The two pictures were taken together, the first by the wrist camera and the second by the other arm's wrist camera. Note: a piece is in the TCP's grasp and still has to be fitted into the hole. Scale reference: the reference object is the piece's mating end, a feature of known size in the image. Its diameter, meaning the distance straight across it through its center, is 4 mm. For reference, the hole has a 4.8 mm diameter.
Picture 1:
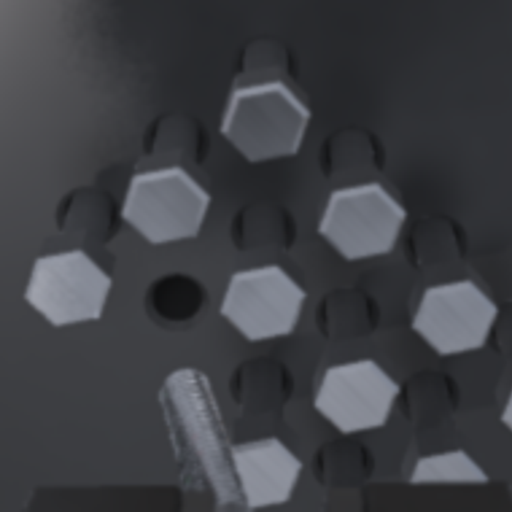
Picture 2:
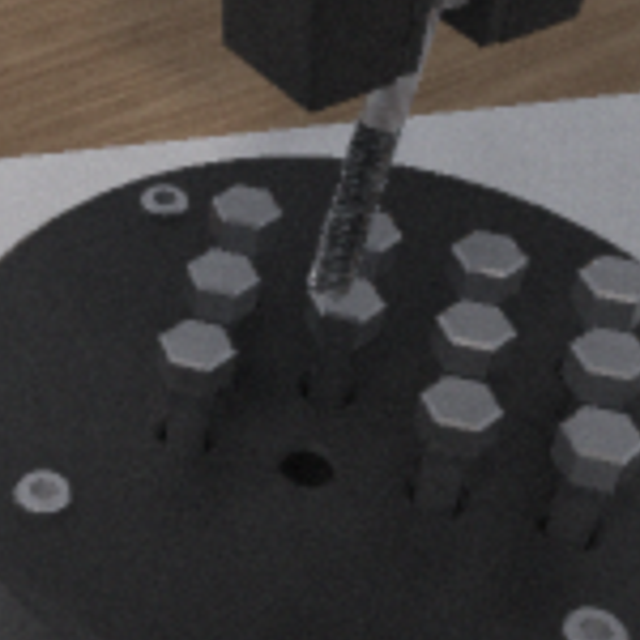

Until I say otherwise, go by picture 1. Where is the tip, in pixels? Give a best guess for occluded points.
[184, 391]

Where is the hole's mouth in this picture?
[176, 302]

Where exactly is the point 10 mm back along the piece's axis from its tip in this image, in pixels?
[207, 468]

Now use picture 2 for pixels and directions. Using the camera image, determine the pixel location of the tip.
[328, 289]

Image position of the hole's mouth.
[308, 464]

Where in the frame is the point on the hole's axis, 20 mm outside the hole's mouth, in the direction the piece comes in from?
[339, 307]

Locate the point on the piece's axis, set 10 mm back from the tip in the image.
[359, 190]

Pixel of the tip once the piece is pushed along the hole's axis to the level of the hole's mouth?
[300, 432]

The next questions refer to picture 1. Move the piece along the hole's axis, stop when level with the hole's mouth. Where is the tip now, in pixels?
[197, 265]

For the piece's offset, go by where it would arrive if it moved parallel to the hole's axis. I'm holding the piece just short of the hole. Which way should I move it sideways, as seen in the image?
Left.

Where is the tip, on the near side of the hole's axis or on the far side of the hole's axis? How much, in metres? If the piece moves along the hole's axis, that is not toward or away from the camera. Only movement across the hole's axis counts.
Near side, 0.0040 m

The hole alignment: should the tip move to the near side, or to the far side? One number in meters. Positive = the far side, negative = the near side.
0.0040

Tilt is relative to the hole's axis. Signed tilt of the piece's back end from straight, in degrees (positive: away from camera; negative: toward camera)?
-7°

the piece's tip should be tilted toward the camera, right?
yes

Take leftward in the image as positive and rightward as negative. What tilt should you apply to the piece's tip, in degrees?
-12°

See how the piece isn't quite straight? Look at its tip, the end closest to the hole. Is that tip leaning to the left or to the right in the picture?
Left

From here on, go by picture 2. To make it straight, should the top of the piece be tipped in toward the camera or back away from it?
It should be tipped 13 degrees in toward the camera.

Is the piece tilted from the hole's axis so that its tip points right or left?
Left

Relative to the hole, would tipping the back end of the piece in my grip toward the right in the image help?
No
